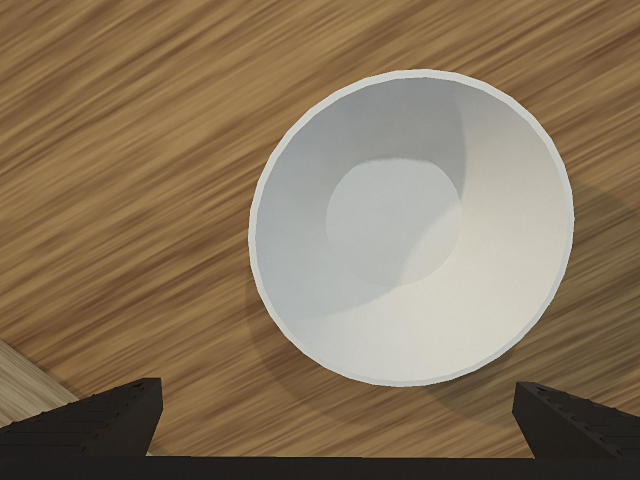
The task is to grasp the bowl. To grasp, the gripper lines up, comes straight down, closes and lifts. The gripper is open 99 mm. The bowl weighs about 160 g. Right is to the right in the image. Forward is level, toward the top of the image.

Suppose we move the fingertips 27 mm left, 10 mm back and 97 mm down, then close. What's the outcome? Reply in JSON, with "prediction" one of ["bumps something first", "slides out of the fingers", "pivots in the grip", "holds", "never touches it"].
{"prediction": "never touches it"}

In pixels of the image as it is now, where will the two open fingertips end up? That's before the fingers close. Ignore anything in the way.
[172, 297] and [372, 300]

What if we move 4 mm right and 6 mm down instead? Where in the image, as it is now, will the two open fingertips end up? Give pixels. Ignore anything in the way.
[183, 381] and [520, 385]

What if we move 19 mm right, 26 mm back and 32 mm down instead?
[249, 404] and [519, 406]

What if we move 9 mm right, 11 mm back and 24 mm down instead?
[216, 381] and [507, 384]

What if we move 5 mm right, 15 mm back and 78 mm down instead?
[231, 323] and [447, 326]

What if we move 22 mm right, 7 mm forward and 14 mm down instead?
[248, 343] and [566, 347]

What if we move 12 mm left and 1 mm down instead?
[122, 391] and [472, 395]
